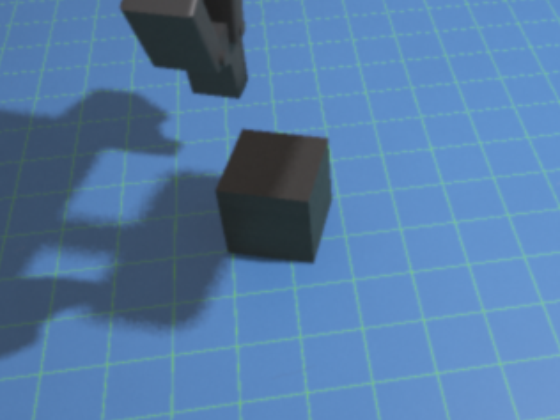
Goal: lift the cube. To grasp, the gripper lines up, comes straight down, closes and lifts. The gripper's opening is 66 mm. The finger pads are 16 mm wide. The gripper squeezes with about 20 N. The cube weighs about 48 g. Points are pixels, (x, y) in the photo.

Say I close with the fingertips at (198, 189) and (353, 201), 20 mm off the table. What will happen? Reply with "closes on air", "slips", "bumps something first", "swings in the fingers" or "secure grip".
secure grip
